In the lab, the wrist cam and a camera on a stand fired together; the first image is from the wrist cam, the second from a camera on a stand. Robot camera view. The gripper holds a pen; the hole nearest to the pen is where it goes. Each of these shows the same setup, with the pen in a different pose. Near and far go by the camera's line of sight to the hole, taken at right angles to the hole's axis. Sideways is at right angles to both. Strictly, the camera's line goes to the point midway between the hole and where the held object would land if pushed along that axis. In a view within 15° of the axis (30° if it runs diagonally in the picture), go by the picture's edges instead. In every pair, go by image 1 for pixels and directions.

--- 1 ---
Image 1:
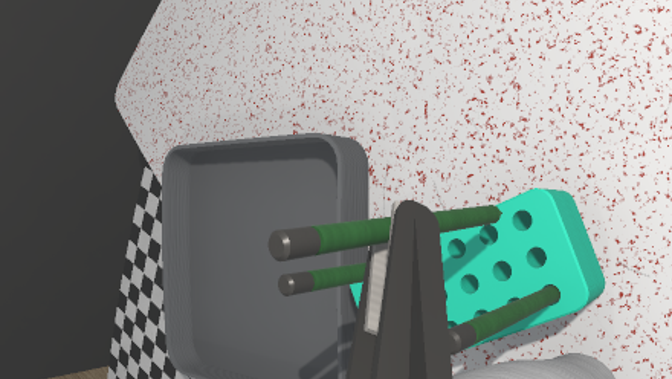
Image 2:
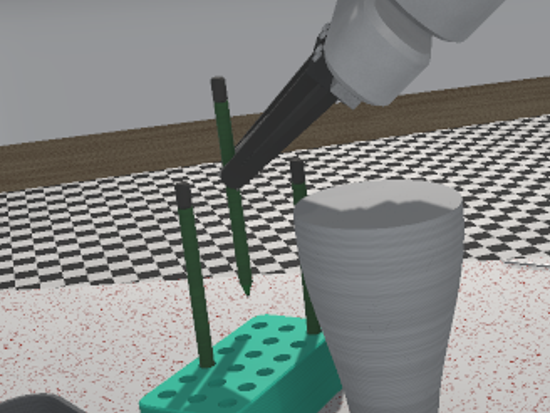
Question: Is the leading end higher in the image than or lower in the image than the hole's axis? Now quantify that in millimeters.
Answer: 4 mm higher

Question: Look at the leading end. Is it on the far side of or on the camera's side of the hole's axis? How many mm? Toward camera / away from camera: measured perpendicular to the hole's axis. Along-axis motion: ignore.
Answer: 3 mm to the far side

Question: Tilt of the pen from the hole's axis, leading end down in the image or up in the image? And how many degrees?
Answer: 3° up

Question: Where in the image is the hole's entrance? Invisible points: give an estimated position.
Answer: x=522, y=220

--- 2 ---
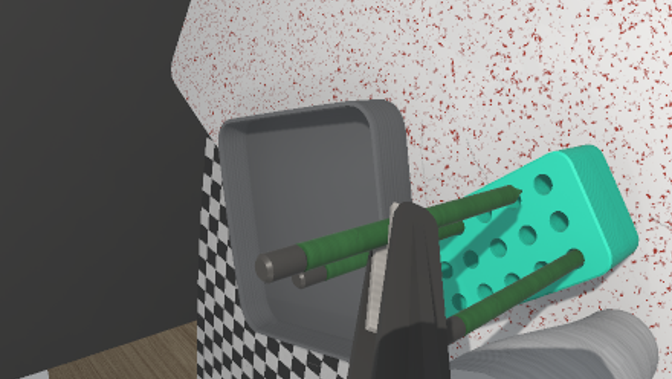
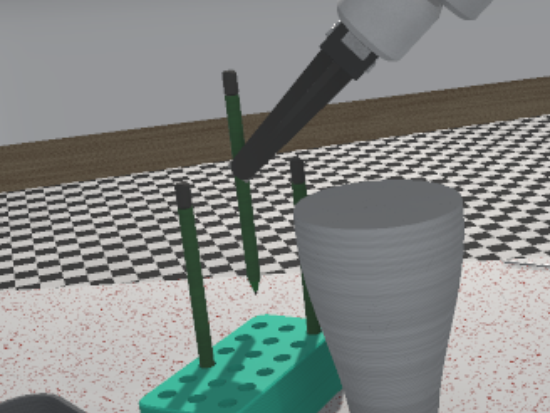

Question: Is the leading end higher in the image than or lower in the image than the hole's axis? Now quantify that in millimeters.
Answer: 0 mm

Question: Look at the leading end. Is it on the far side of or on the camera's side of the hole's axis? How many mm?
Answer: 0 mm

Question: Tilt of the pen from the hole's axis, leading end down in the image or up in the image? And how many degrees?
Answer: 0°

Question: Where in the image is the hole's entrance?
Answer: x=542, y=184

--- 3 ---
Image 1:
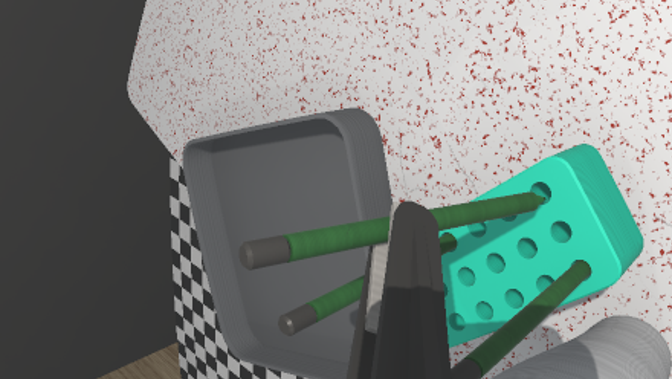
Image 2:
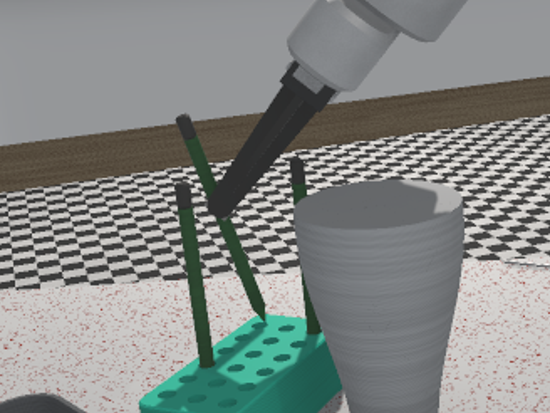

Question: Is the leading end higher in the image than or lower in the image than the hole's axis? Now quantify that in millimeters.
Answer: 3 mm lower

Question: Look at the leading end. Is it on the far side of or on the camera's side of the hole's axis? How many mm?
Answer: 2 mm to the camera's side

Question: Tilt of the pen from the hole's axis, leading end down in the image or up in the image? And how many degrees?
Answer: 11° down

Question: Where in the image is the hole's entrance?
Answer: x=540, y=193

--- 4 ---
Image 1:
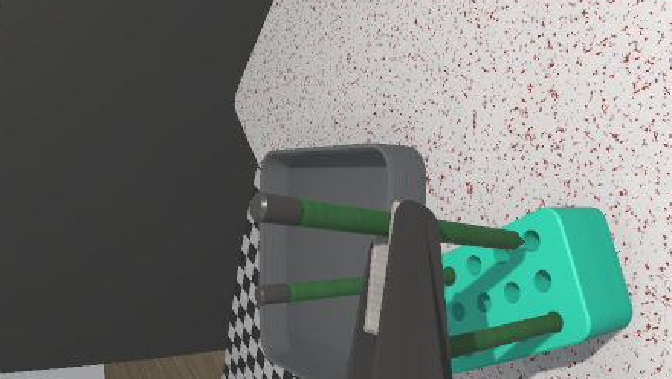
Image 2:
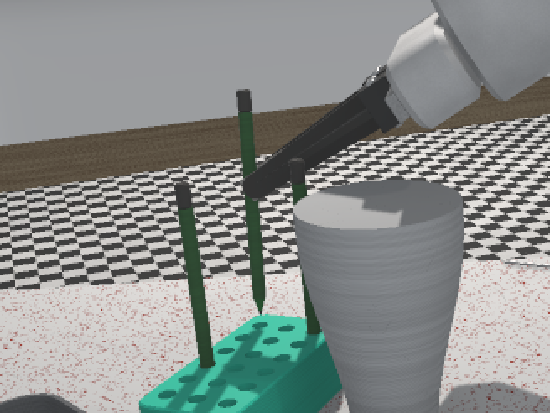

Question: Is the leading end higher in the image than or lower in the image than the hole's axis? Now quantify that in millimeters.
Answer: 0 mm

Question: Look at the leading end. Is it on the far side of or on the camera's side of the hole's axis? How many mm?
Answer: 1 mm to the camera's side

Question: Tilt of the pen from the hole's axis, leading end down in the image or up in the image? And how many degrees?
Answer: 6° down

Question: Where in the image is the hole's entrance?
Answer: x=531, y=241
